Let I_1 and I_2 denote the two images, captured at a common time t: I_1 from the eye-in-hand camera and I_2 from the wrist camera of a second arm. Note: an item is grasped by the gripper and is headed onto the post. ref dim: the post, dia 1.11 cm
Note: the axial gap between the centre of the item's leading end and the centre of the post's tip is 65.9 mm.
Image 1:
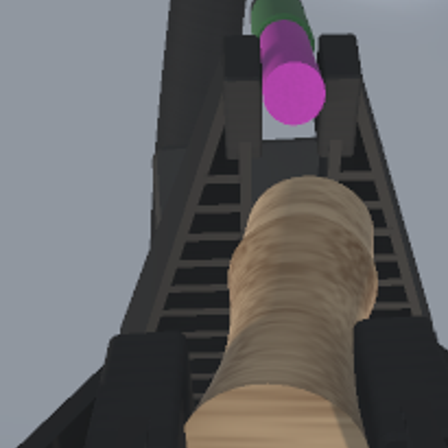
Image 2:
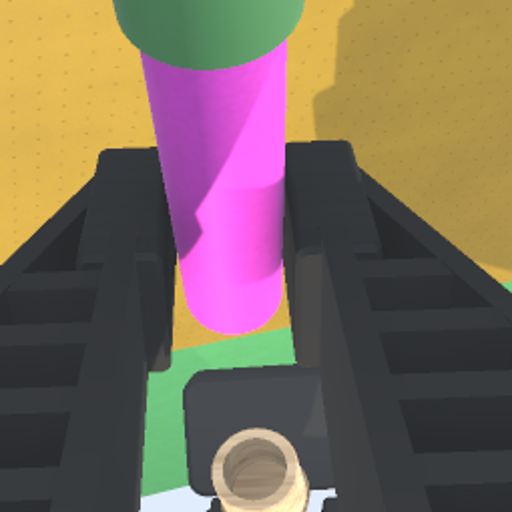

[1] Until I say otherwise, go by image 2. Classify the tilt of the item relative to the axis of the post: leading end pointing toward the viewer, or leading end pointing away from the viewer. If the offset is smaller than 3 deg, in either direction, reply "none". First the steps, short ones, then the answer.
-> Leading end at (254, 468)
20 mm back along its center line: (270, 508)
If it were straight, that would be at (256, 497)
The difference has a component of 12.8 px toward the viewer
At about 5.29 px/mm, that's 12.8 / 5.29 = 2.4 mm
Its tail end leans asin(2.4 / 20) = 7° that way, so its leading end points away from the viewer
Answer: Away

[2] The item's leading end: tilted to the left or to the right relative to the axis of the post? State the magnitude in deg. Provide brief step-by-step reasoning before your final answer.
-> Leading end at (254, 468)
20 mm back along its center line: (270, 508)
If it were straight, that would be at (256, 497)
The difference has a component of 13.6 px to the right
At about 5.21 px/mm, that's 13.6 / 5.21 = 2.6 mm
Its tail end leans asin(2.6 / 20) = 7° that way, so its leading end points to the left
Answer: 7 deg left

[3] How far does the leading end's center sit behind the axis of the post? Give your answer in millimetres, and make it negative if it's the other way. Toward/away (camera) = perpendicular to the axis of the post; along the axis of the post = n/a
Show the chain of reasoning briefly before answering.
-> Leading end at (254, 468), post at (233, 289)
Gap along the axis ≈ 65.9 mm
Pushed straight on, it lands at (244, 306)
Its miss has a component of 17.4 px toward the viewer
Scale that way ≈ 7.93 px/mm
Offset = 17.4 / 7.93 = 2.2 mm
Answer: -2.2

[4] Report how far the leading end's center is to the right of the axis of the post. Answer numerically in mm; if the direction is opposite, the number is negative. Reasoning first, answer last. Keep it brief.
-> Leading end at (254, 468), post at (233, 289)
Gap along the axis ≈ 65.9 mm
Pushed straight on, it lands at (244, 306)
Its miss has a component of 9.9 px to the right
Scale that way ≈ 8.79 px/mm
Offset = 9.9 / 8.79 = 1.1 mm
Answer: 1.1
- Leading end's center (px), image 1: (310, 234)
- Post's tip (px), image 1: (294, 94)
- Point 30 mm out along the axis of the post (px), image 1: (303, 138)
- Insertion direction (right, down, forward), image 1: [-0.04, -0.47, 0.88]
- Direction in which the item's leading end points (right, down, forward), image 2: [-0.18, -0.59, -0.78]
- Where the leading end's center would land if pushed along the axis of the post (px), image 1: (287, 106)

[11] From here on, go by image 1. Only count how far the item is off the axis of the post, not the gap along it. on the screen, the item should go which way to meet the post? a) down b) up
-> b

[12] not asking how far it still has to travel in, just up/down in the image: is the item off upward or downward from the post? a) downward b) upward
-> a
